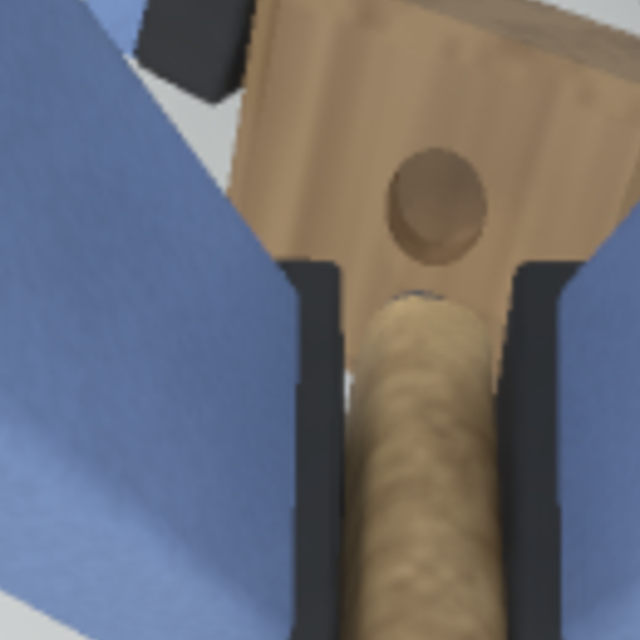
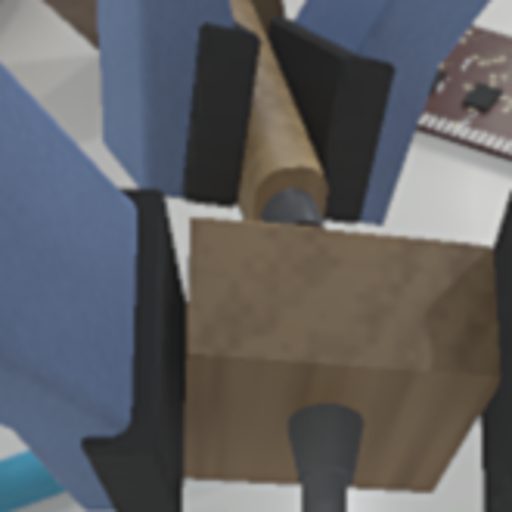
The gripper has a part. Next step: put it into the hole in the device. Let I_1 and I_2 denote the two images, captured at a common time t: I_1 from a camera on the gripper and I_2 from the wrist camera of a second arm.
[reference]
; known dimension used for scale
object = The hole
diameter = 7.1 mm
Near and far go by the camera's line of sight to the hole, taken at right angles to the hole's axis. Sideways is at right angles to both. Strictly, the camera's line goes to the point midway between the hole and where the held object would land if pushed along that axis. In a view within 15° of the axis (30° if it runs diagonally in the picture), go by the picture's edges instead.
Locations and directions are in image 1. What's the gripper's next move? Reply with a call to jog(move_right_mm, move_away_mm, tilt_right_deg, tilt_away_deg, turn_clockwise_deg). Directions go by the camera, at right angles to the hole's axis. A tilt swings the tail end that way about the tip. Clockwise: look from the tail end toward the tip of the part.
jog(-2.6, -4.6, -15, -9, 0)
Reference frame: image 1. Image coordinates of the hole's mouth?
(435, 208)
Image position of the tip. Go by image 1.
(416, 337)
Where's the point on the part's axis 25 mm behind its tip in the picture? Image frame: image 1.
(419, 597)
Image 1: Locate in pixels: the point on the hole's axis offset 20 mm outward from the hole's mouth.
(385, 304)
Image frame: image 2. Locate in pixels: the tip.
(299, 246)
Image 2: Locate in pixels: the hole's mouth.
(322, 287)
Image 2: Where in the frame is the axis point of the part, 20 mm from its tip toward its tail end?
(256, 132)
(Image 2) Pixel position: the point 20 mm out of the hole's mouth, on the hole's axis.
(319, 130)
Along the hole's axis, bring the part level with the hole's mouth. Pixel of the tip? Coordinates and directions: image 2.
(300, 318)
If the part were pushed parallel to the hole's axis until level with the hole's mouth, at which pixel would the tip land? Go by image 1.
(436, 293)
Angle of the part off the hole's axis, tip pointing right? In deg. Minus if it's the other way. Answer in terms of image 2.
15
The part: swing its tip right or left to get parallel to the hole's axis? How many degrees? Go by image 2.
Left, 15 deg
